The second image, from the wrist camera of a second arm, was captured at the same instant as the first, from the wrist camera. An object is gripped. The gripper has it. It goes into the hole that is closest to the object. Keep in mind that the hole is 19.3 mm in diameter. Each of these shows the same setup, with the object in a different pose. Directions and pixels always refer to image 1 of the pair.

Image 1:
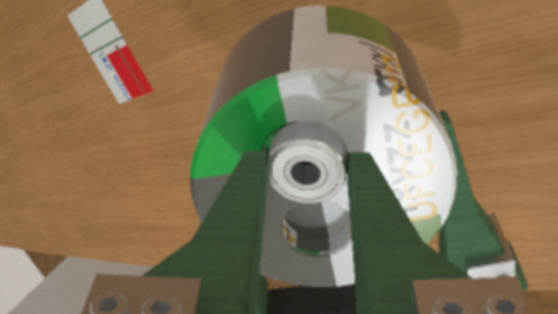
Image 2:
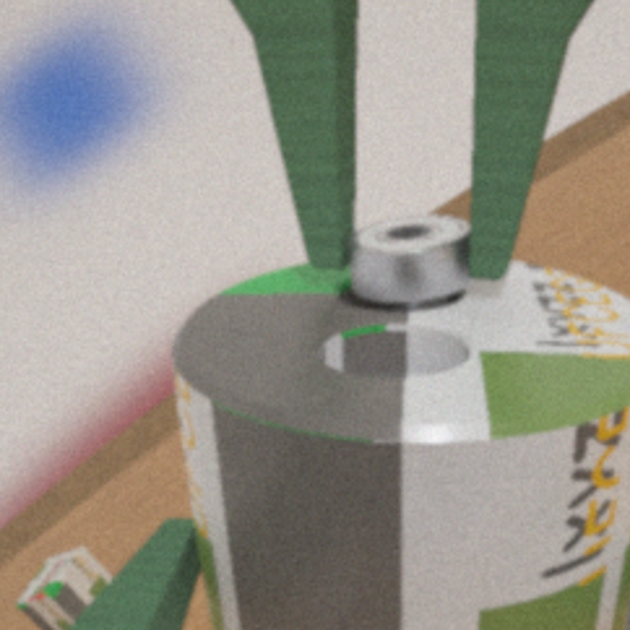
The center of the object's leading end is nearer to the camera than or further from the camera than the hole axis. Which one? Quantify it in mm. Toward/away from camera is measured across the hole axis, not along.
Nearer, 1.9 mm
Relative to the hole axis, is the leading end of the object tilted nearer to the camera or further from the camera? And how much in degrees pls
Nearer, 4 degrees
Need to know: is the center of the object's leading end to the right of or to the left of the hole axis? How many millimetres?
Right, 1.8 mm
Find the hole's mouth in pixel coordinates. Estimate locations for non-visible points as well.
(301, 157)

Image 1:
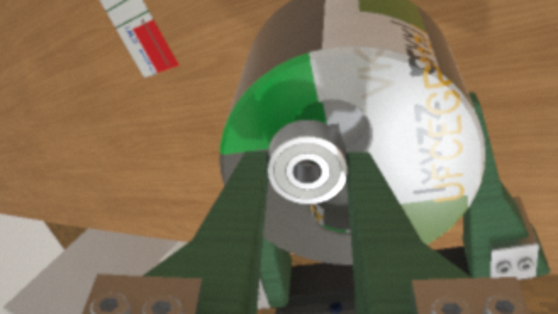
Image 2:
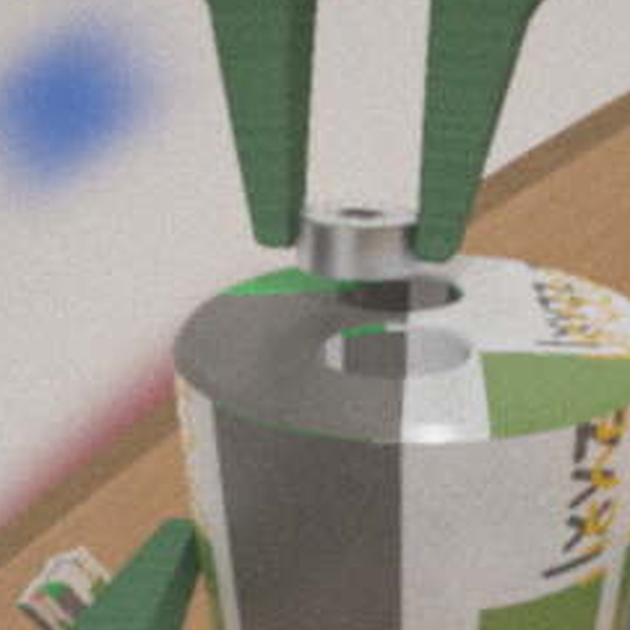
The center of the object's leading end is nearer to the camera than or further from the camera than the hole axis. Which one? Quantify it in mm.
Further, 2.7 mm
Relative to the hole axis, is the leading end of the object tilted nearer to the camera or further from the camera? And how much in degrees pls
Further, 2 degrees
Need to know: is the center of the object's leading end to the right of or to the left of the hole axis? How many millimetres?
Left, 5.6 mm
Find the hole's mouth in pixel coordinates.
(331, 135)

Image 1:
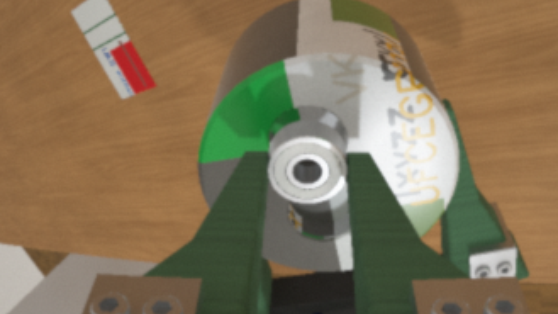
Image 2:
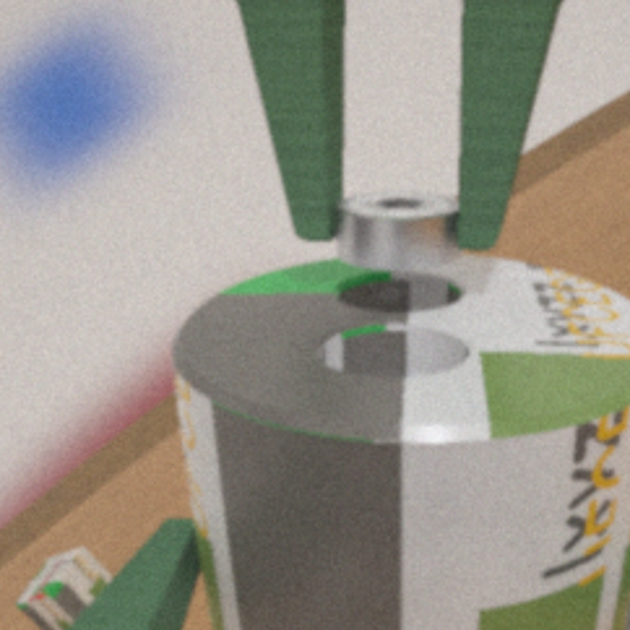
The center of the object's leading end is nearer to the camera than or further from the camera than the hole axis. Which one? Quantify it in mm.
0.0 mm
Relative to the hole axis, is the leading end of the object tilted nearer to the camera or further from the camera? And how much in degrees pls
0 degrees
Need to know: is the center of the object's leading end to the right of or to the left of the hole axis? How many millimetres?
0.0 mm
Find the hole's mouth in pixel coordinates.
(307, 141)

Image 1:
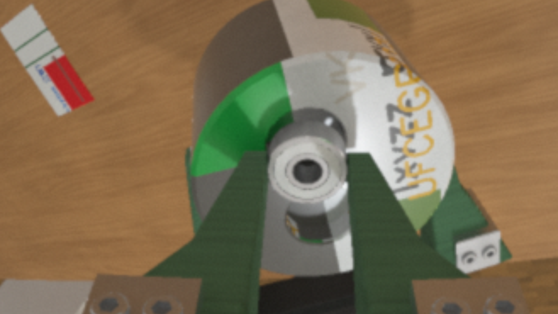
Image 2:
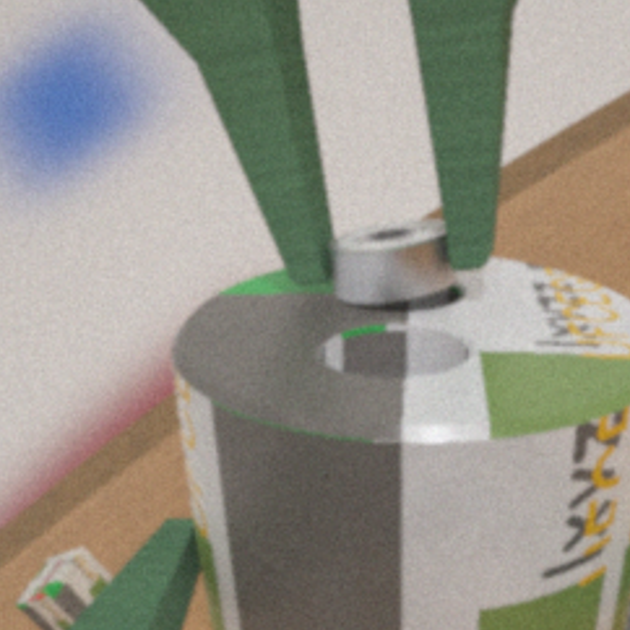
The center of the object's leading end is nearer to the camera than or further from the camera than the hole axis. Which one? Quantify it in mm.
Further, 1.8 mm
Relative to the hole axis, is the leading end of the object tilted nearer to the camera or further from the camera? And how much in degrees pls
Further, 2 degrees
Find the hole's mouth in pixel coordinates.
(306, 144)
